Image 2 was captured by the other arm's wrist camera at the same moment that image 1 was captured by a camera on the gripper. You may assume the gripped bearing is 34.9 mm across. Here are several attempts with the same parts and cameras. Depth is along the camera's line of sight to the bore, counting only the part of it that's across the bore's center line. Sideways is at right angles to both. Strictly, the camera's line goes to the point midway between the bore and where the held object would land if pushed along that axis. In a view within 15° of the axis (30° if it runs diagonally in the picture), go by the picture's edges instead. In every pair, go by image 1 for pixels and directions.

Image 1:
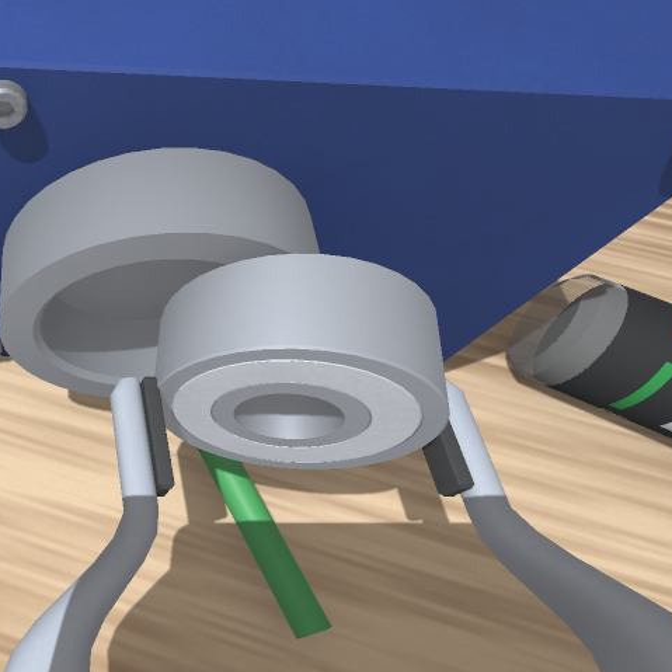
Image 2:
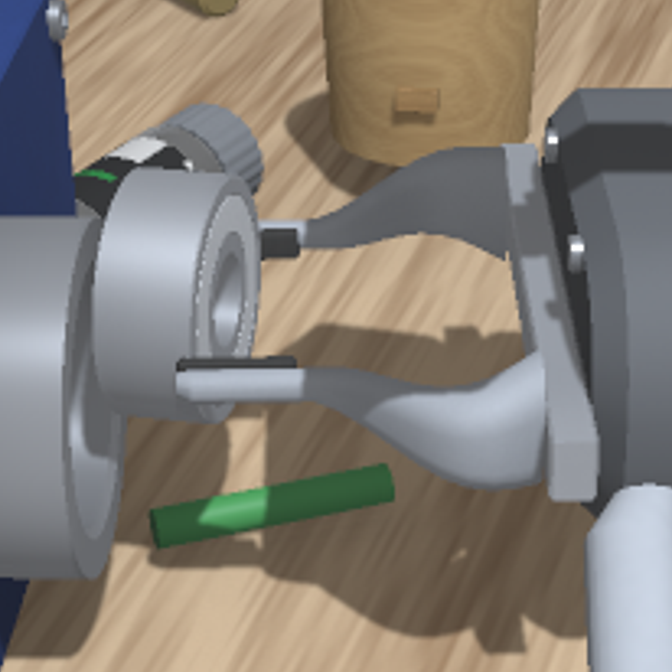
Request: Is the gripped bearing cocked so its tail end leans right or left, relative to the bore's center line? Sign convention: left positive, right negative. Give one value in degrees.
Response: 8.9
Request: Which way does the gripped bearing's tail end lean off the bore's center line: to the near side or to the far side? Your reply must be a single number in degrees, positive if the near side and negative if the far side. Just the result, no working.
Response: 4.1
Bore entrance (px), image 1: (154, 333)
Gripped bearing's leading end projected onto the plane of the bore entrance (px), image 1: (283, 314)

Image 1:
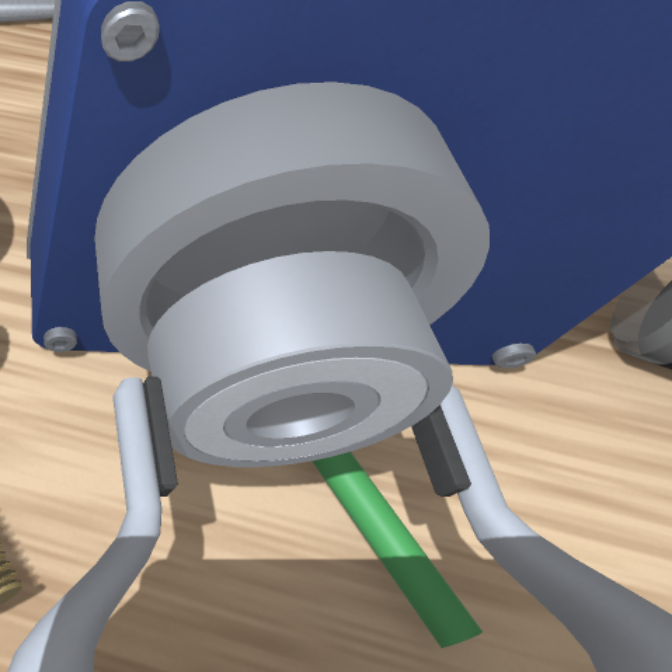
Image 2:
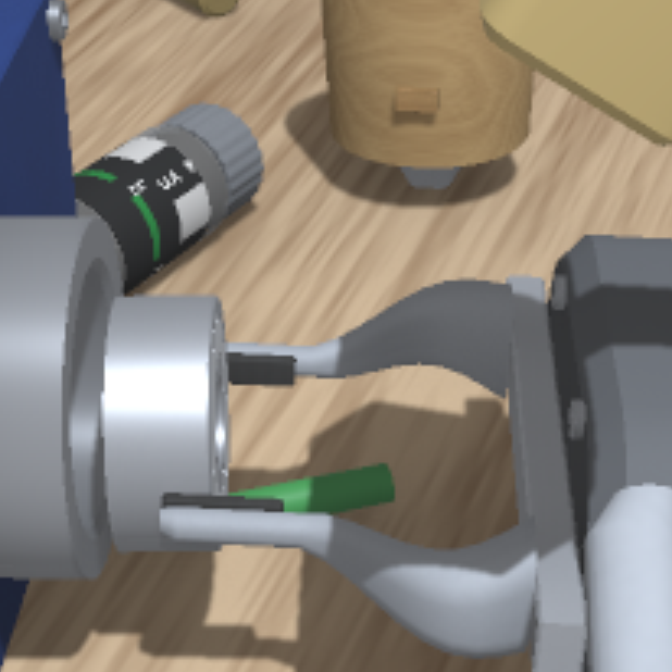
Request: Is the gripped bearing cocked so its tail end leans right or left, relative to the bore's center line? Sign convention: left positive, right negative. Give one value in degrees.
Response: -2.6
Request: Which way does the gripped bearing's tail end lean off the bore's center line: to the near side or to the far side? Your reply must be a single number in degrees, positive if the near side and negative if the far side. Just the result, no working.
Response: -1.6
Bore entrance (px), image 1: (278, 299)
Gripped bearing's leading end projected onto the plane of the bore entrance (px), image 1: (267, 316)

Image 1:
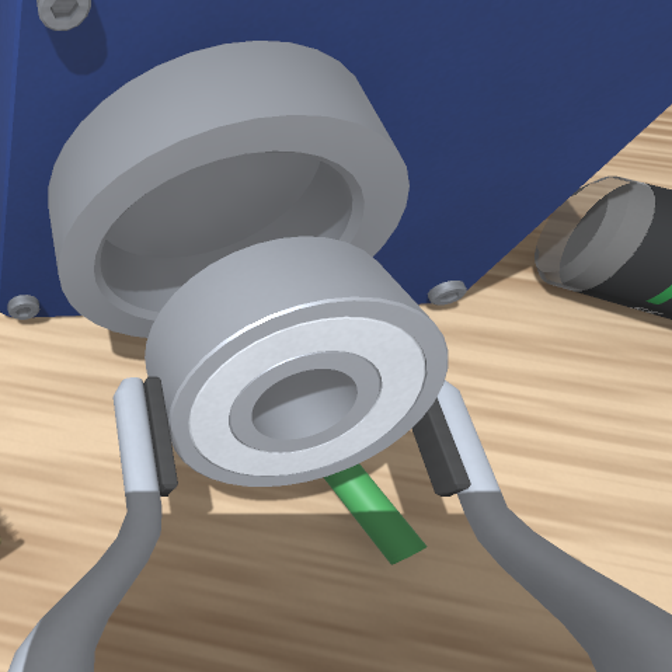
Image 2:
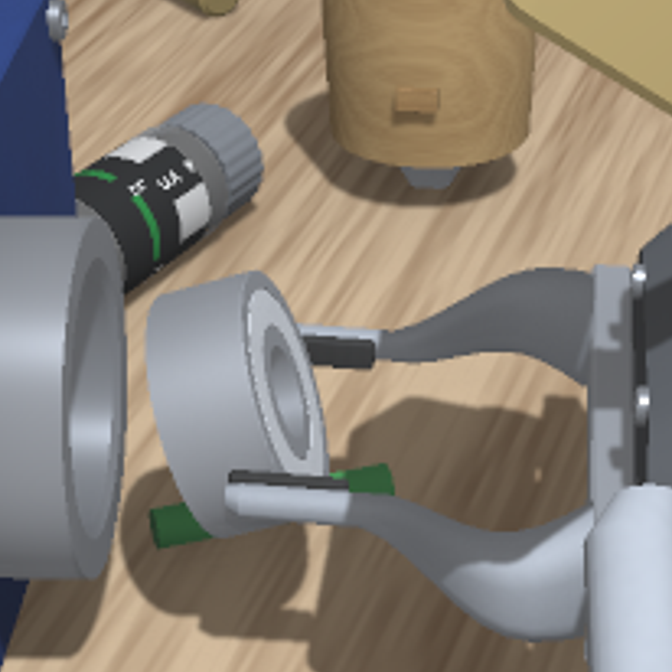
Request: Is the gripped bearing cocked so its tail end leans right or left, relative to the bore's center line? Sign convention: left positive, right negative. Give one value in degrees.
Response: -7.7
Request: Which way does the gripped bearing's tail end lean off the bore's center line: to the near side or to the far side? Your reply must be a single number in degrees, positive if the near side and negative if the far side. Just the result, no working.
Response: 15.9
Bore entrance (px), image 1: (222, 251)
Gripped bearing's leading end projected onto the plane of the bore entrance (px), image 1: (242, 273)
